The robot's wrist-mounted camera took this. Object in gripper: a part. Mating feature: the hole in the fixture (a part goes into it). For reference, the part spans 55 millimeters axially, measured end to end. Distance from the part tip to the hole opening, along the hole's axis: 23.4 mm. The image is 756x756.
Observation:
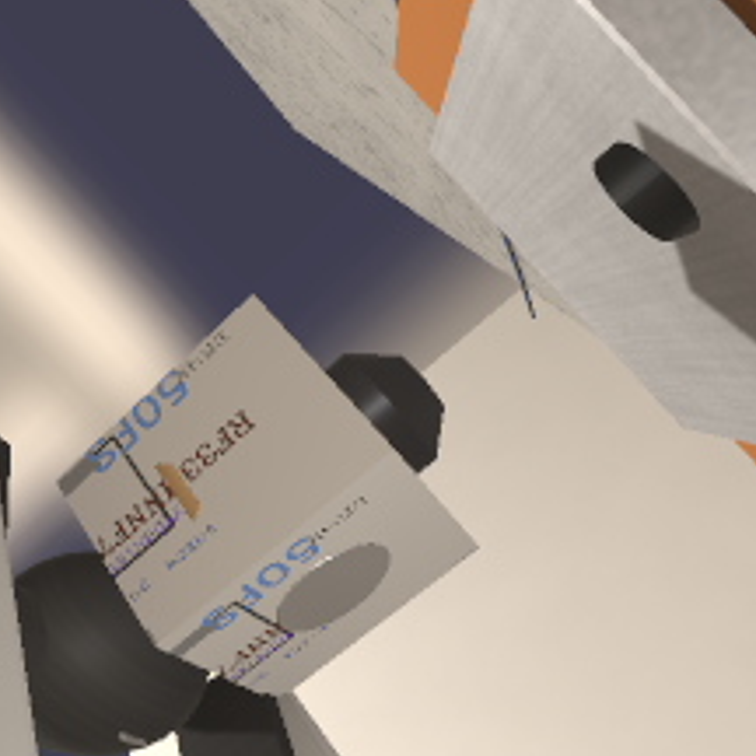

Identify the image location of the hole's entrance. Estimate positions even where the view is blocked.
(643, 194)

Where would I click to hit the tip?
(423, 381)

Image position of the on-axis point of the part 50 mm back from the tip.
(63, 685)

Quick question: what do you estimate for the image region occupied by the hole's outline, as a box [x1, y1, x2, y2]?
[593, 142, 700, 241]

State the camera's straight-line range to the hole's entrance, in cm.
11.1 cm

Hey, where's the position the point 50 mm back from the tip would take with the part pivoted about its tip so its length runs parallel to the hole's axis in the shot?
(68, 679)

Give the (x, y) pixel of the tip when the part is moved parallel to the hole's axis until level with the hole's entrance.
(640, 198)

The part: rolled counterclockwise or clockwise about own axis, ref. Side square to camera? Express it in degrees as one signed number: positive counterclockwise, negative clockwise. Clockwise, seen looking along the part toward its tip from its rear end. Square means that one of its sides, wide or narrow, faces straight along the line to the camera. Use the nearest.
31.5

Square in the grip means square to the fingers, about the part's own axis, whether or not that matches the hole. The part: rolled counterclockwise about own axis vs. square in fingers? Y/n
No

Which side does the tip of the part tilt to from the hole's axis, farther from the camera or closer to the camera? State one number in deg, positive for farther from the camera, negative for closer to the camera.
2.6

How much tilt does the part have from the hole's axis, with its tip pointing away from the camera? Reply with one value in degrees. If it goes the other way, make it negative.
2.6

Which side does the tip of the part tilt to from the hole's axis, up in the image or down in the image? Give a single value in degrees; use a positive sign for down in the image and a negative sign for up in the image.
-0.1

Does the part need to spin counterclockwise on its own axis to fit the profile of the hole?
No

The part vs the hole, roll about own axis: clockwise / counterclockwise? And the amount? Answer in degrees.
Counterclockwise, 34.4°

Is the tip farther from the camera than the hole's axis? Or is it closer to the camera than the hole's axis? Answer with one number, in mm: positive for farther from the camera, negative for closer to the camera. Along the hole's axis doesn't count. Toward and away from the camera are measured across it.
1.6

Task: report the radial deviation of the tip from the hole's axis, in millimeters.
1.6 mm
